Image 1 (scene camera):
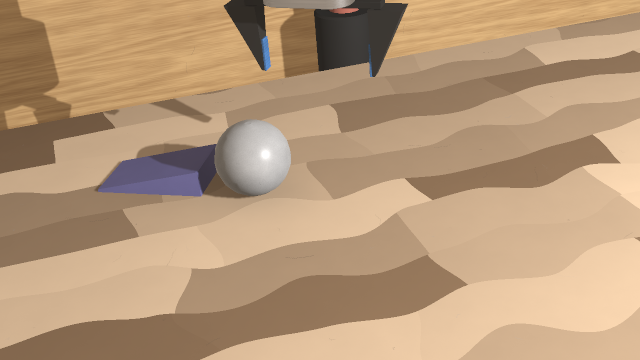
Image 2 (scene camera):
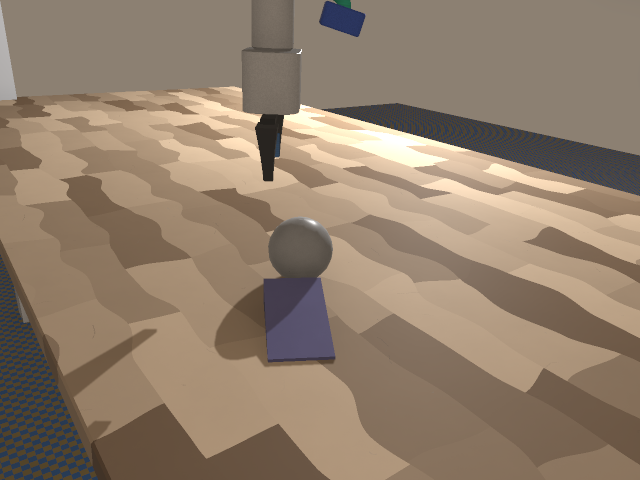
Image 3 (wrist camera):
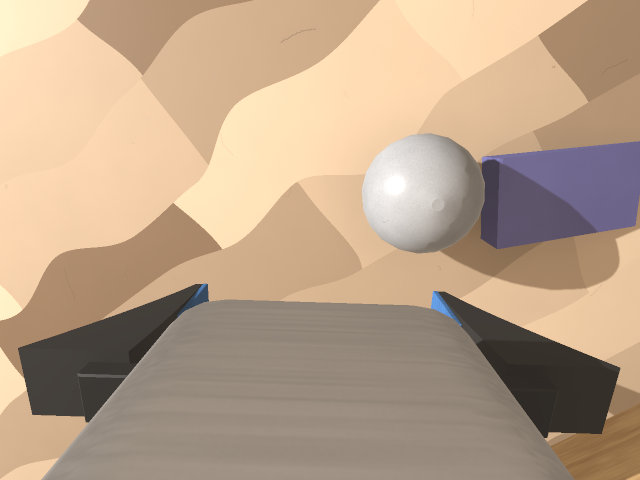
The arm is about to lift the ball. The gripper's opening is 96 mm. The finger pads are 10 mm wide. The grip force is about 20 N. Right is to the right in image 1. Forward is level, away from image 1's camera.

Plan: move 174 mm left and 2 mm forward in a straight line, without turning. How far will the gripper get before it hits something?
All the way
